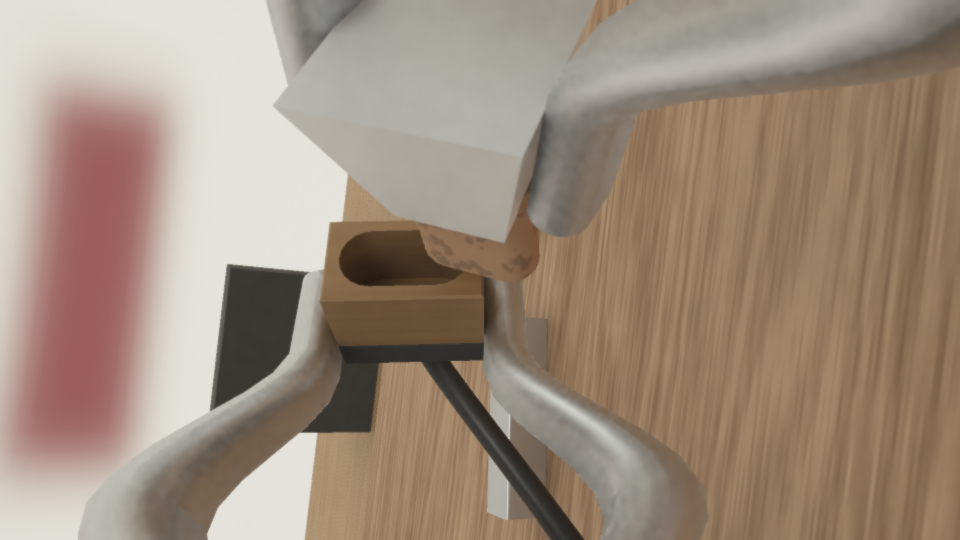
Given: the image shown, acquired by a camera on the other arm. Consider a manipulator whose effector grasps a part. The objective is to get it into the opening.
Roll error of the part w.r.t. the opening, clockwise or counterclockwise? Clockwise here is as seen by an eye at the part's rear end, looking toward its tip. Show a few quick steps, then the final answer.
Across its tip, its midline runs from (431, 240) to (534, 266)
Matched to the opening, that would run from (427, 258) to (537, 248)
So it's rolled about 23° clockwise
=> clockwise
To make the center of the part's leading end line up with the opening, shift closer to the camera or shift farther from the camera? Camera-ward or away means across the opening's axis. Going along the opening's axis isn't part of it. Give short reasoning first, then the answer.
Tip at (482, 253), opening at (403, 257)
Gap along the axis ≈ 4.6 mm
Pushed straight in, it lands at (482, 269)
Its miss has a component of 19.6 px closer to the camera
Scale that way ≈ 5.31 px/mm
Offset = 19.6 / 5.31 = 3.7 mm
=> farther
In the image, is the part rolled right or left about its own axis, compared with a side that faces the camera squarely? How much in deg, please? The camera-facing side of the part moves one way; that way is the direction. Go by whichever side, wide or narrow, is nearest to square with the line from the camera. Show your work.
Across its tip, its midline runs from (431, 240) to (534, 266)
Square to the camera, that would run from (427, 263) to (536, 242)
So it's rolled about 30° left
=> left, 30°
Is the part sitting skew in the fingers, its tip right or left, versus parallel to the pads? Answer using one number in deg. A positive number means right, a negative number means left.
+9
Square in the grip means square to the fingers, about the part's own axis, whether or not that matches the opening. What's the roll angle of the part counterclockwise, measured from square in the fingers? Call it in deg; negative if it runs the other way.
+10
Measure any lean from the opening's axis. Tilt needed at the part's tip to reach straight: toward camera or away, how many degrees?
Away, 3°
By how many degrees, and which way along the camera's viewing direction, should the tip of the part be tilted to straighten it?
3° away from the camera
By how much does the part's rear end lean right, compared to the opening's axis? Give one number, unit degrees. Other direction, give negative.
-6
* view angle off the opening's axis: 34°
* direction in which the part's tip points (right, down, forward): [0.11, 0.57, 0.82]
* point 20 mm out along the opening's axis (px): (388, 174)
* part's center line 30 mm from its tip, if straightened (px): (482, 104)
